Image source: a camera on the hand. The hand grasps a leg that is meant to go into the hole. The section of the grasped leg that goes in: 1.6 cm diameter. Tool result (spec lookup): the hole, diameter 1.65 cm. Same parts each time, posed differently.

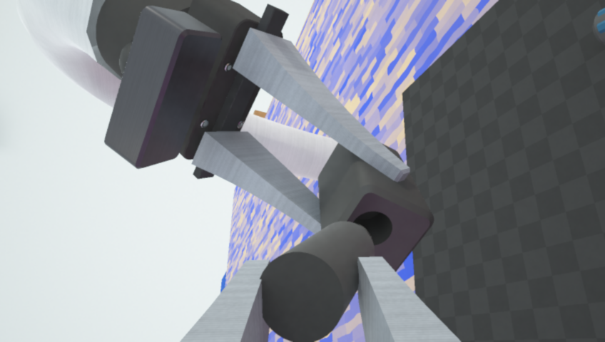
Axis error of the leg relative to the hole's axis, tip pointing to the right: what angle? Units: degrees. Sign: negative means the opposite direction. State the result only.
+7
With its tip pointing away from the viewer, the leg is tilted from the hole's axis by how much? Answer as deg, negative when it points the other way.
+30
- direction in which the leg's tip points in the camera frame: [0.25, 0.04, 0.97]

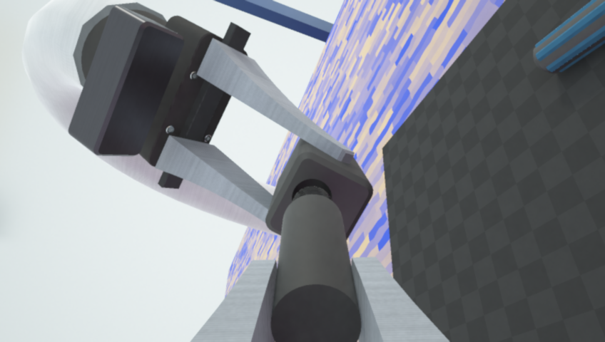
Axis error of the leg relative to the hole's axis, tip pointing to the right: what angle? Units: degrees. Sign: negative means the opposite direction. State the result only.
0
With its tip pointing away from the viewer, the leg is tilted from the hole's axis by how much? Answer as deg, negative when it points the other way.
0
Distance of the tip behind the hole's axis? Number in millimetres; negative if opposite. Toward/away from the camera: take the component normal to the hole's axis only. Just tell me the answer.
0.0
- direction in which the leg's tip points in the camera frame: [0.01, -0.21, 0.98]

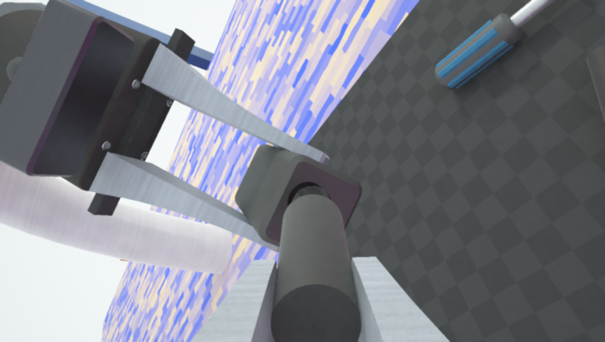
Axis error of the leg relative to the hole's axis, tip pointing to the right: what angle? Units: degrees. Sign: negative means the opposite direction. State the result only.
+19
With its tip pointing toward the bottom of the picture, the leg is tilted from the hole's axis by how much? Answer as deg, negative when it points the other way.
-4
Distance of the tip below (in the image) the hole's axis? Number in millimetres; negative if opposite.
0.0
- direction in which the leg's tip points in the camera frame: [0.01, -0.21, 0.98]

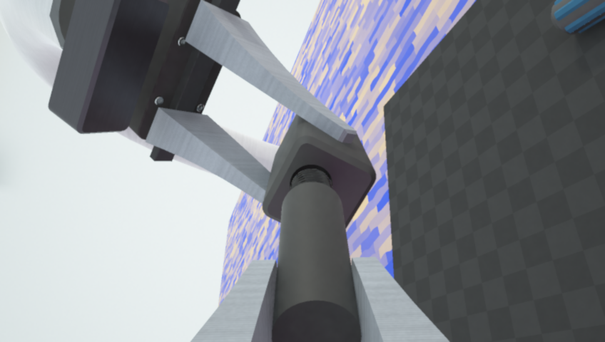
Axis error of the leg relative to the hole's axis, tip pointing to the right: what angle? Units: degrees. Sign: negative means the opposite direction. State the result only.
0
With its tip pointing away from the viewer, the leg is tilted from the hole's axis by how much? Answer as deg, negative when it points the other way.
0
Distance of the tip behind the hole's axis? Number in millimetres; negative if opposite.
+0.2
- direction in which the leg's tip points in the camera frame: [0.01, -0.33, 0.94]

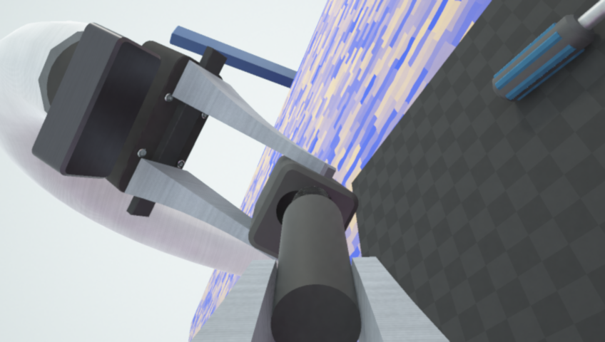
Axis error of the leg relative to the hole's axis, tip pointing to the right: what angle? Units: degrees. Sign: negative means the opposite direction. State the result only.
+5
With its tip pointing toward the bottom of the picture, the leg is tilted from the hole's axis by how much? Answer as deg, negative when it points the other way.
-7
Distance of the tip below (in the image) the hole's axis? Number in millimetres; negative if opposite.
-3.1
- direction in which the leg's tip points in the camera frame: [0.01, -0.21, 0.98]

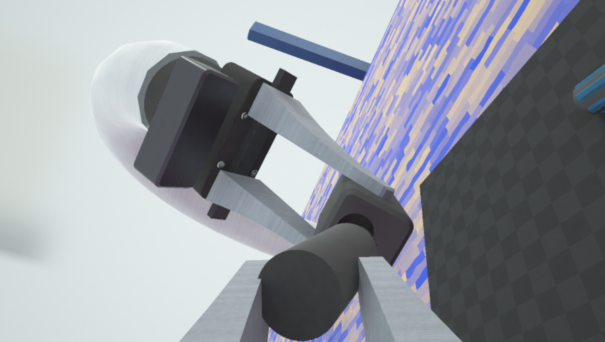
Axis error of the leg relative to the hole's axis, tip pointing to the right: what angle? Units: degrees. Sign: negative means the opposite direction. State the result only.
+9
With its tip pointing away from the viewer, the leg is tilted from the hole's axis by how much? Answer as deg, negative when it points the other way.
+12
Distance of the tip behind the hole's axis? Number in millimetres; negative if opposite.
-0.1
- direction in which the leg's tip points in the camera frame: [0.27, 0.06, 0.96]

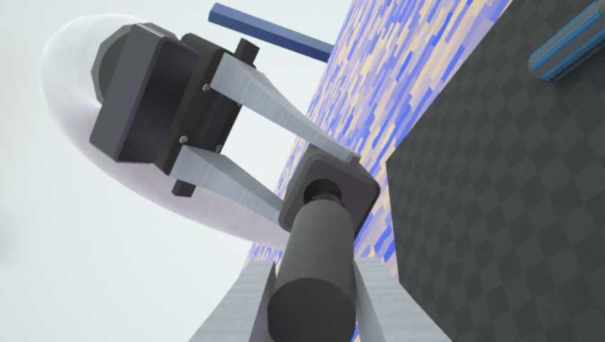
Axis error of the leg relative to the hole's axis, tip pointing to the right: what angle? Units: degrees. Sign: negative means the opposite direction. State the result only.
+4
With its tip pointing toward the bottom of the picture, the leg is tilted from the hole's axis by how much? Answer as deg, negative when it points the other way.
0
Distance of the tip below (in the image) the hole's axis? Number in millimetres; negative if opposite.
+1.9
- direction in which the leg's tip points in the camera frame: [0.09, -0.16, 0.98]

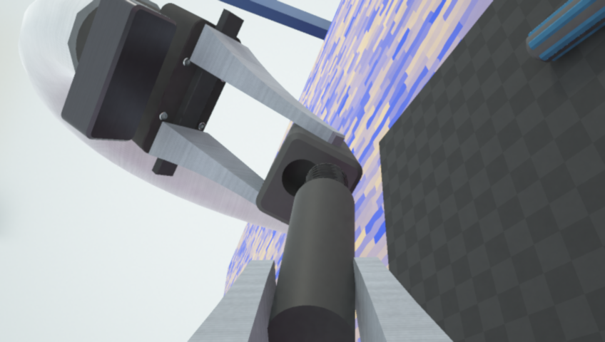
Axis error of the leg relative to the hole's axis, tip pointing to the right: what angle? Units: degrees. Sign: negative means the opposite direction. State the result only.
+5
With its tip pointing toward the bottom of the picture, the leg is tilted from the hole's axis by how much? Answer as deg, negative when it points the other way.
-10
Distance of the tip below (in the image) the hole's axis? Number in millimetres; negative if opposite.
-2.2
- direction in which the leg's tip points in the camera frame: [0.10, -0.37, 0.92]
